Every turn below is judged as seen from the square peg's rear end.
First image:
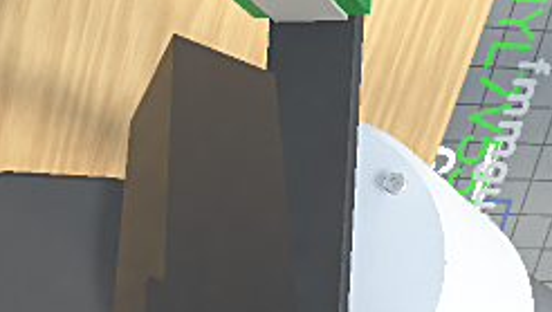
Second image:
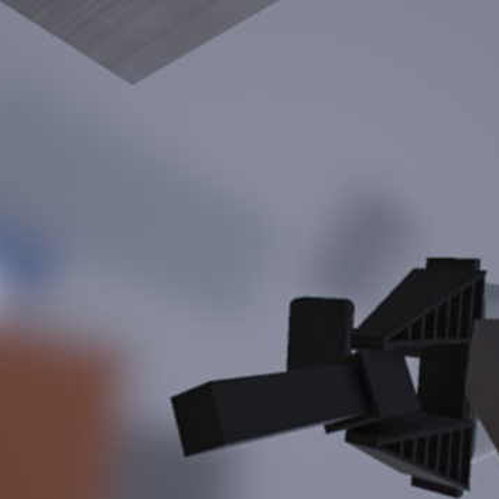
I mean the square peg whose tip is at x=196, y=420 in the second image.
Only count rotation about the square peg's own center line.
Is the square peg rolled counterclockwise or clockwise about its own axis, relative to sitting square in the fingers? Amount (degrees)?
24° clockwise
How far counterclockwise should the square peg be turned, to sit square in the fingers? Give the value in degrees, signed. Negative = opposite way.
24
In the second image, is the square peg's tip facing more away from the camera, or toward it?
Toward
